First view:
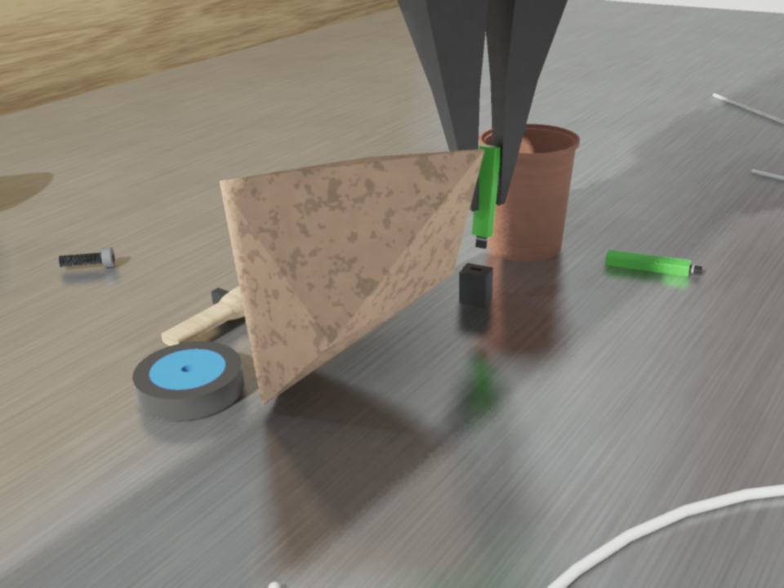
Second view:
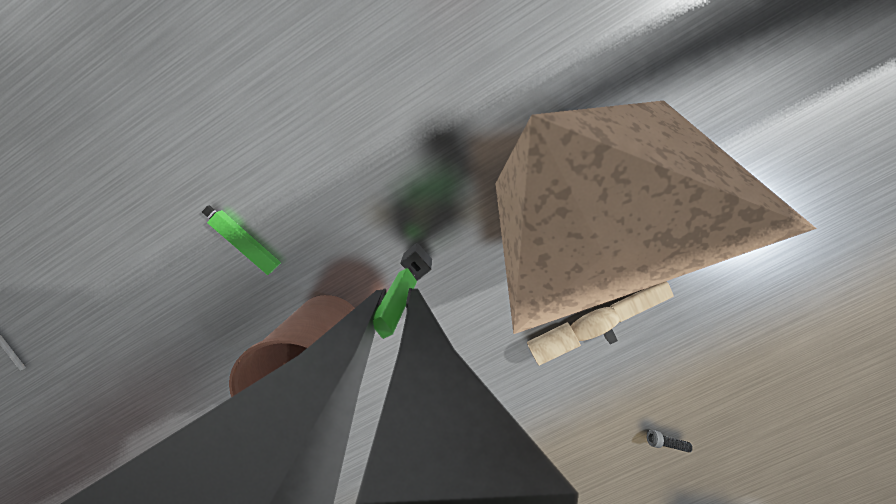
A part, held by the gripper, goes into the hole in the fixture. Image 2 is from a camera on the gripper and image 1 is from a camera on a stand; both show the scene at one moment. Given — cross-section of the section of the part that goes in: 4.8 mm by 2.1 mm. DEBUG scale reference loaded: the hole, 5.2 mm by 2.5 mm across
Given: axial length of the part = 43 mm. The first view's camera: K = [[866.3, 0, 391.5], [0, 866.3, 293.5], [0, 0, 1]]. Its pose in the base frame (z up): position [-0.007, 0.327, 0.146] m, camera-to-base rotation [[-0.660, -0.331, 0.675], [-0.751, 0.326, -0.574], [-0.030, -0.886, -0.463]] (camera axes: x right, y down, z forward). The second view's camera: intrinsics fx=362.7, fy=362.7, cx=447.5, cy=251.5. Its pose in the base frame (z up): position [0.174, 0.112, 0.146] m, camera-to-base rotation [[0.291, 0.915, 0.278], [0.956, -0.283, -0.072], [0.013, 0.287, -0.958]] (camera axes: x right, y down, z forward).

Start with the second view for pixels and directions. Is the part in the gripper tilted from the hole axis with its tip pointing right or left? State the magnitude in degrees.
Right, 7 degrees
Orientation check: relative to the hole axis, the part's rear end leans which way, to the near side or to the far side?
Far side
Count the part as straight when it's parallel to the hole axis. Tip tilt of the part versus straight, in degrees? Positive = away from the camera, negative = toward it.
-9°
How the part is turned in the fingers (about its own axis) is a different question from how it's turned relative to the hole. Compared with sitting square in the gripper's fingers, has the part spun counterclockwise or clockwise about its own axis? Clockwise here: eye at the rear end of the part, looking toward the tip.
Counterclockwise
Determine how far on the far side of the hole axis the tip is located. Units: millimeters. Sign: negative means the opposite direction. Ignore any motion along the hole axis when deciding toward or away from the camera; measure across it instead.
-1
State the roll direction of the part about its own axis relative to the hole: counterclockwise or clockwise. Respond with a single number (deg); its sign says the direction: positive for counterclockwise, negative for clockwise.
-8
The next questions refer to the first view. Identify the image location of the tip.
[480, 247]
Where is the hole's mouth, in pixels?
[476, 269]
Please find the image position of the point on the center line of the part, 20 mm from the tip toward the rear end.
[485, 201]
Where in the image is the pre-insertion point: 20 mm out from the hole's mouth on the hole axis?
[476, 226]
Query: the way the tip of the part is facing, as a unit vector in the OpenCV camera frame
[-0.06, 0.95, 0.30]
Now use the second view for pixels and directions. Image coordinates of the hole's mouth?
[415, 266]
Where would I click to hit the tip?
[410, 271]
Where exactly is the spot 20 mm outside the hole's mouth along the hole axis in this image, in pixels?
[412, 281]
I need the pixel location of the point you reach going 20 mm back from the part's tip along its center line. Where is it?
[399, 294]
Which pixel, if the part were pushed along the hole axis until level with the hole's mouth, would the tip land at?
[412, 264]
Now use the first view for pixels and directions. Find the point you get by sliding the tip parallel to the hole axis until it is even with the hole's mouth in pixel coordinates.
[480, 269]
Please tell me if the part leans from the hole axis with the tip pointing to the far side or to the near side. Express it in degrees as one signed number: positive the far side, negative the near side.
-11
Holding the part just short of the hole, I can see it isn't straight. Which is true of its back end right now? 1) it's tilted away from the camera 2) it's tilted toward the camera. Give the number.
1
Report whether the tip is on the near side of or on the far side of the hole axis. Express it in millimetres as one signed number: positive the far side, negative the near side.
0
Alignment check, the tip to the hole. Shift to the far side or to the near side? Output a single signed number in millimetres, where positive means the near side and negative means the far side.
0
